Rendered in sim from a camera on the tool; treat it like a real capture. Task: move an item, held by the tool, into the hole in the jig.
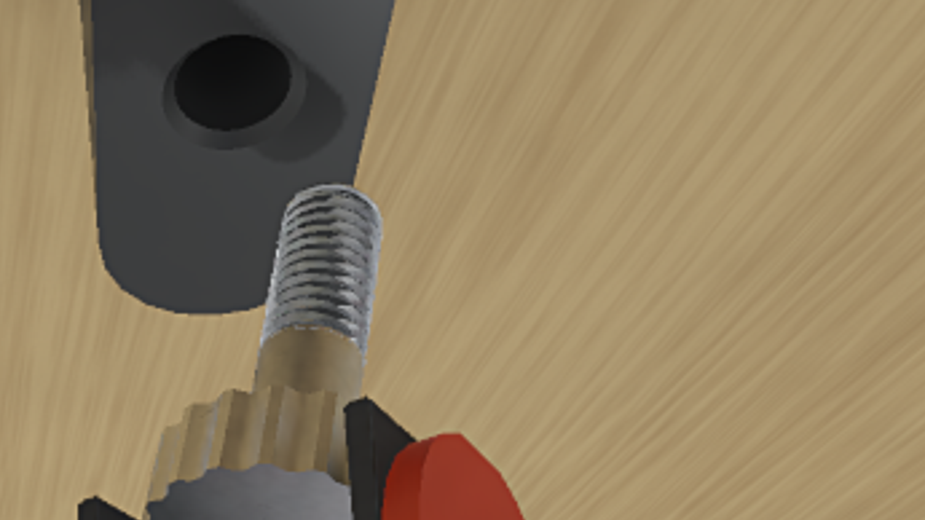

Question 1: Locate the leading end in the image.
(333, 219)
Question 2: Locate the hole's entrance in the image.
(234, 94)
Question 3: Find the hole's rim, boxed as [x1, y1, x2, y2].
[175, 44, 293, 140]
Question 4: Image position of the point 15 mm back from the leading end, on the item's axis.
(310, 365)
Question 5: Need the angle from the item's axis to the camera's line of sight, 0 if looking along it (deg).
43 degrees
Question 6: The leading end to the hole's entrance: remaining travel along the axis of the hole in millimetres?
6 mm
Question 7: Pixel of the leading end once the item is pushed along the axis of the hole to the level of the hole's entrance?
(322, 158)
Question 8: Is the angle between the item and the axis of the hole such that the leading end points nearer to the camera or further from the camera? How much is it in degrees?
Further, 7 degrees
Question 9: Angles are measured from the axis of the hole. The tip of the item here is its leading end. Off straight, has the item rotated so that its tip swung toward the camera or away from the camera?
Away from the camera
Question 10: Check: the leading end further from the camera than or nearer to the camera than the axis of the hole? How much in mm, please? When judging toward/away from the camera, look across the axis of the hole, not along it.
Further, 8 mm
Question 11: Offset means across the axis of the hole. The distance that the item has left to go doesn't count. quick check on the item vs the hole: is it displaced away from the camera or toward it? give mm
away from the camera, 8 mm
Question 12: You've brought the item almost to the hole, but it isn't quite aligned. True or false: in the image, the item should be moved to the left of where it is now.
True
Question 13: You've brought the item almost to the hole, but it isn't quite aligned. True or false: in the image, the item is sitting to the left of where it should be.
False
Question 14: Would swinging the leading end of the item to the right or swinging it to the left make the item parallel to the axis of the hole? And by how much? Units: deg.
Left, 14 degrees
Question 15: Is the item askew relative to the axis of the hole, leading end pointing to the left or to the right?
Right
